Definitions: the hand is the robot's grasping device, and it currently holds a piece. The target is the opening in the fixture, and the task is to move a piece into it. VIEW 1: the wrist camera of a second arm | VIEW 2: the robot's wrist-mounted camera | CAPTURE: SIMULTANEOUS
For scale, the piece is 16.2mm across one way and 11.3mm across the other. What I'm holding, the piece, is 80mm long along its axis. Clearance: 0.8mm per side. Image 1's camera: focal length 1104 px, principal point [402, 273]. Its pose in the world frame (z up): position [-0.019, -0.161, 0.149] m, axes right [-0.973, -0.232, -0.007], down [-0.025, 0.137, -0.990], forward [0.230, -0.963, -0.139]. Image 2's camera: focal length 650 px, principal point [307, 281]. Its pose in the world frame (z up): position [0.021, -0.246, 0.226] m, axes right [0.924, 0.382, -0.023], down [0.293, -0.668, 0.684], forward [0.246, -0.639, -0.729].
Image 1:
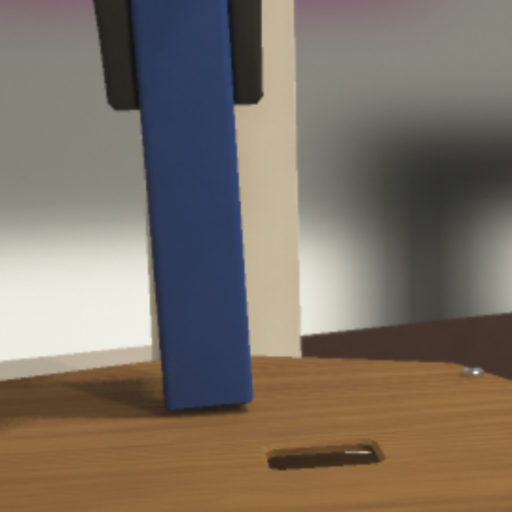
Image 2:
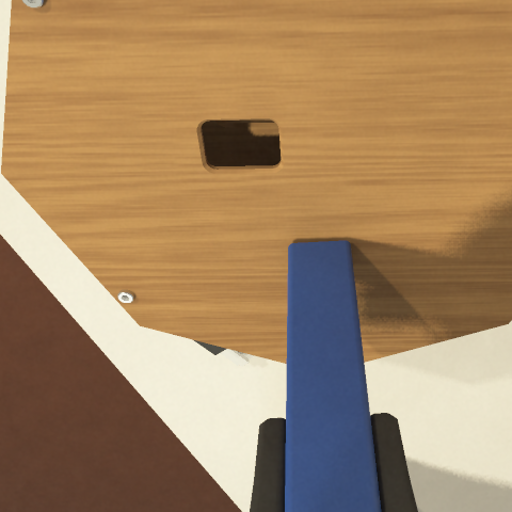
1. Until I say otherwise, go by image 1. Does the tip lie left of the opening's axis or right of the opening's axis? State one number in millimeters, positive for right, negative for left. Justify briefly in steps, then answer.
Tip at [208, 398], opening at [322, 453]
Gap along the axis ≈ 1.9 mm
Pushed straight in, it lands at [208, 408]
Its miss has a component of 111.8 px left
Scale that way ≈ 5.74 px/mm
Offset = 111.8 / 5.74 = 19.5 mm
=> -19.5
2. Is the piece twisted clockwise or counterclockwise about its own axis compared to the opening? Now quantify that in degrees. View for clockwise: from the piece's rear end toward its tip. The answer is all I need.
1° counterclockwise
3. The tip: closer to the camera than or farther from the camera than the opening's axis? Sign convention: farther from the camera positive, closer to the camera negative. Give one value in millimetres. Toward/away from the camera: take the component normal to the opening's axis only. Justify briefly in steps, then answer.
Image 1: tip at [208, 398], opening at [322, 453]
Image 2: tip at [319, 258], opening at [241, 147]
Let g be the gap along the axis, d the offset away from image 1's camera, and s the offset to the right in image 1
s ≈ -19.5 mm
In image 1 it looks 10.8 mm out along the axis: 0.96 g + 0.29 d + 0.02 s = 10.8
In image 2 it looks 24.0 mm out along the axis: 0.53 g + 0.83 d + 0.17 s = 24.0
Solving: g = 2.1 mm, d = 31.6 mm
=> 31.6
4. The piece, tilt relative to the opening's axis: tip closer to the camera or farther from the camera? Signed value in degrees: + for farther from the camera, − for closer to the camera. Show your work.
If it were straight, the piece would be seen about 76° from end-on
It's seen about 72° from end-on
Its rear end leans 76 - 72 = 4° closer to the camera, so its tip points farther from the camera
=> 4
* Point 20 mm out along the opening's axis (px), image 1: [320, 332]
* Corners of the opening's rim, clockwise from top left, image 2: [198, 122], [278, 121], [281, 170], [206, 171]
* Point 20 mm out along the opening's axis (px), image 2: [232, 198]
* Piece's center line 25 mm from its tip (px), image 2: [323, 323]
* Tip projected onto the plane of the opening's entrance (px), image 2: [320, 253]
